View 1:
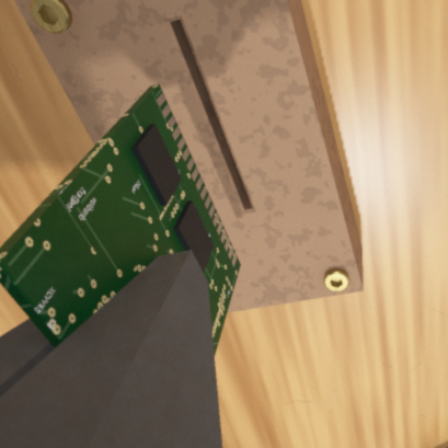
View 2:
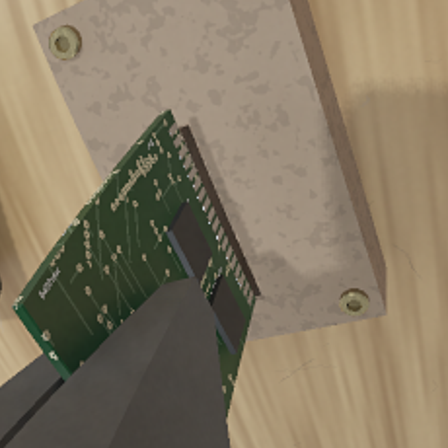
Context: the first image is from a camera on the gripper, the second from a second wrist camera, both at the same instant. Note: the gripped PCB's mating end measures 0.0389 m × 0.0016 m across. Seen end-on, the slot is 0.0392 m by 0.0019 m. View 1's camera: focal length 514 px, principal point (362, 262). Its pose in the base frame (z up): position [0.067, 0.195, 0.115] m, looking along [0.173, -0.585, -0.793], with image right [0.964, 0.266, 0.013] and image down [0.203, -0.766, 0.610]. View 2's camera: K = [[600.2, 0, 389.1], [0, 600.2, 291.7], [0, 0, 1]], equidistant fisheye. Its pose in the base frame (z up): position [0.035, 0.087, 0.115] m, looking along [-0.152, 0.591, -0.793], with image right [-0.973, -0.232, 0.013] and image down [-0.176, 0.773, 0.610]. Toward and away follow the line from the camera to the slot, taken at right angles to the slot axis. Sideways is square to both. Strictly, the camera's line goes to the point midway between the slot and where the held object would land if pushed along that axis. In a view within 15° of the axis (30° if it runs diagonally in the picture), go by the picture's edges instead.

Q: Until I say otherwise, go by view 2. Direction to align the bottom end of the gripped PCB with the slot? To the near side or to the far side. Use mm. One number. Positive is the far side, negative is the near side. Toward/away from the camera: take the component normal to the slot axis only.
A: 7.2
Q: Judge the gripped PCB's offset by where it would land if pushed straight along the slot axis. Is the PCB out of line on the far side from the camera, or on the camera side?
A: On the camera side, 7.2 mm.
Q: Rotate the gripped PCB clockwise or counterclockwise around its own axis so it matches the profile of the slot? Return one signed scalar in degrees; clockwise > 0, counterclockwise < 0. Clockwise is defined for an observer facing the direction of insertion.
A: 1
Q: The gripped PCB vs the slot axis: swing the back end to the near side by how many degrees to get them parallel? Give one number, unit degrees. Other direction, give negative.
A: 0
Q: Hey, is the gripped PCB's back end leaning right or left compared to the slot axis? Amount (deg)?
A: 0 degrees
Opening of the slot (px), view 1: (215, 127)
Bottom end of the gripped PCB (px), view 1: (201, 185)
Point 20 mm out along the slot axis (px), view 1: (189, 175)
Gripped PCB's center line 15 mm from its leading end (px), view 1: (180, 229)
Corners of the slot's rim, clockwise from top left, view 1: (168, 22), (179, 20), (252, 209), (244, 211)
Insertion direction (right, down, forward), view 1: [-0.01, -0.61, 0.79]
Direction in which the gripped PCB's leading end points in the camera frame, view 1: [-0.01, -0.61, 0.79]
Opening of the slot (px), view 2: (221, 219)
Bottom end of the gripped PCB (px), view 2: (211, 211)
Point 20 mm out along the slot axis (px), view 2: (196, 281)
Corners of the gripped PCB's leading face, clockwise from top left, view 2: (162, 111), (170, 108), (256, 297), (248, 299)
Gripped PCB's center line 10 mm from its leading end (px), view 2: (196, 244)
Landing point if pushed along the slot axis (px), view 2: (224, 184)
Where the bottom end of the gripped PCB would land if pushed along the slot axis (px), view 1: (212, 161)
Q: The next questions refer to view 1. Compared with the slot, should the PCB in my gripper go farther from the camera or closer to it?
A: It should go closer to the camera.
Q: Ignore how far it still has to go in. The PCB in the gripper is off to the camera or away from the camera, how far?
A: Away from the camera, 7.1 mm.
